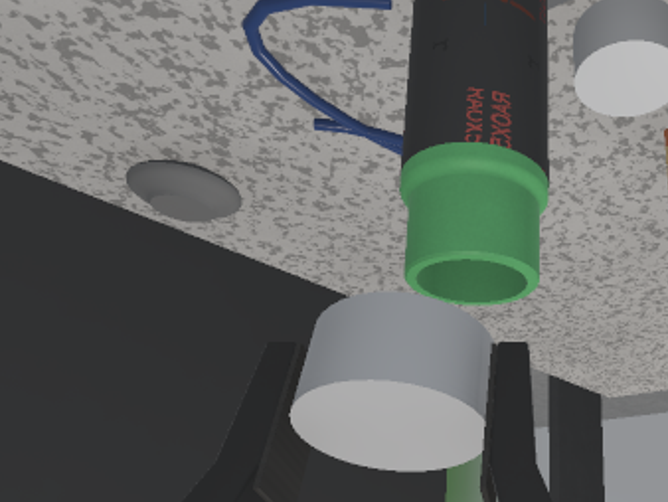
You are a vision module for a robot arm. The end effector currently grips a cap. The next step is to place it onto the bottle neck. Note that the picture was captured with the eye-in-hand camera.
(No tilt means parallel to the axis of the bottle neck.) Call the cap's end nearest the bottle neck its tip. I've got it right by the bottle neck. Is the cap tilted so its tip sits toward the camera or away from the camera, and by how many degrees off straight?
Tip away from the camera, 17.4°
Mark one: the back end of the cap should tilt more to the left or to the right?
right
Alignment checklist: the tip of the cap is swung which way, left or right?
right
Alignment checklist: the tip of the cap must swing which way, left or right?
left
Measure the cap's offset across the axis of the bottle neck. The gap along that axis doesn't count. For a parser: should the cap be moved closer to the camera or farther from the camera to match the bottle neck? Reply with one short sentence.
It should be moved farther from the camera.
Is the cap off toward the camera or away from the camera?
toward the camera
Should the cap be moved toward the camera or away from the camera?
away from the camera
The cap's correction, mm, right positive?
13 mm
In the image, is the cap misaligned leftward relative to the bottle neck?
Yes
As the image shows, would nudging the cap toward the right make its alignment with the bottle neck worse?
No
